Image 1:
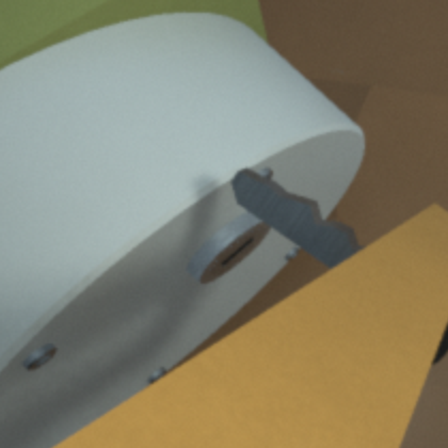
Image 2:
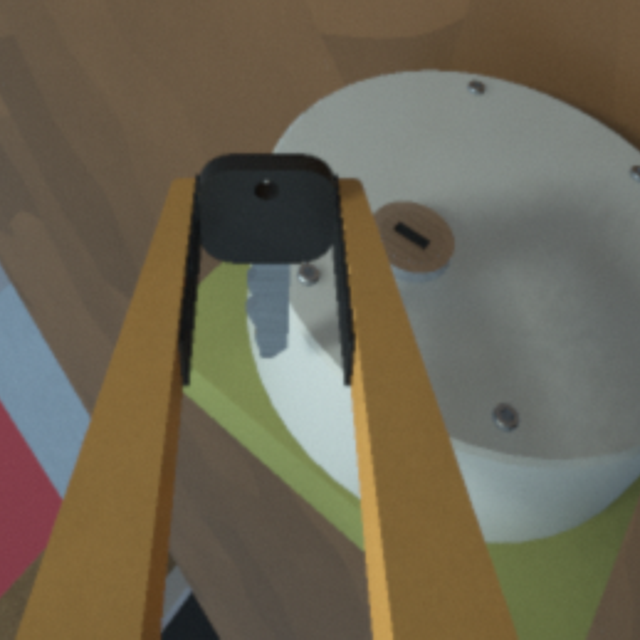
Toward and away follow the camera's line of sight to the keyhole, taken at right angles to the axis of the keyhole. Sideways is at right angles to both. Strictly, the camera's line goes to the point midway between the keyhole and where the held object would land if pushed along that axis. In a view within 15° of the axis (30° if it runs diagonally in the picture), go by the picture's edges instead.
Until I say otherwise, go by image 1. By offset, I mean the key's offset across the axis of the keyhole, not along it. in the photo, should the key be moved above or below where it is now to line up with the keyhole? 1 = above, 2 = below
2

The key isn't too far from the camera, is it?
No, it isn't.

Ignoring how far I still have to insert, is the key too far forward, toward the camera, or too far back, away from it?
It's too far forward.

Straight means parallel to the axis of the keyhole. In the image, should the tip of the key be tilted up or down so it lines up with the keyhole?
up

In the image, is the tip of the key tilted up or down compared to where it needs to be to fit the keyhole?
down
